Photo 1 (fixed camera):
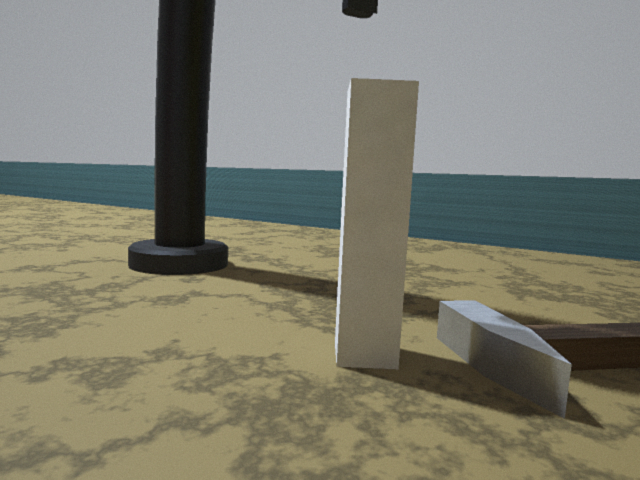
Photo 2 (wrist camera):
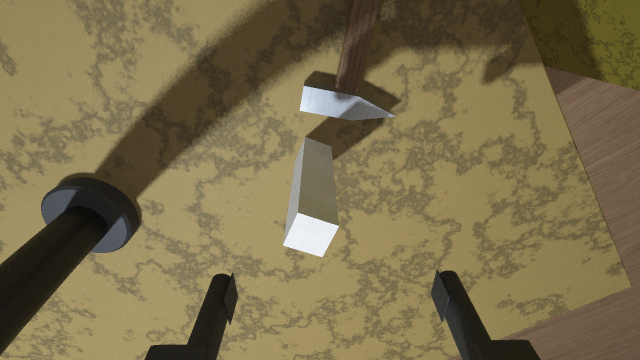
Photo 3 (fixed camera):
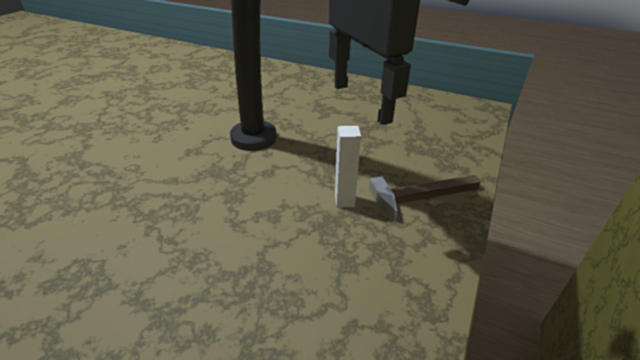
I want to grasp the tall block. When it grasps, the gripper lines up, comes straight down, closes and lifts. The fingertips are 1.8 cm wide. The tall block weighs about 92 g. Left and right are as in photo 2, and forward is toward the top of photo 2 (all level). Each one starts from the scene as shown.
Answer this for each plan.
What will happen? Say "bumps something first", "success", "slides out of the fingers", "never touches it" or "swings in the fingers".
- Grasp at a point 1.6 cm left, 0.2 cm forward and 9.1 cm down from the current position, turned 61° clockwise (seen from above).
success
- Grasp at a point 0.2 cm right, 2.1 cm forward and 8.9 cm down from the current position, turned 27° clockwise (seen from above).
never touches it
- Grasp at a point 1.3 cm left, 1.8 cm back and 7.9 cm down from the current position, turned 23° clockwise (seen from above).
success
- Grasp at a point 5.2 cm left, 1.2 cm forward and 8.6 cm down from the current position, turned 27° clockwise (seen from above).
bumps something first
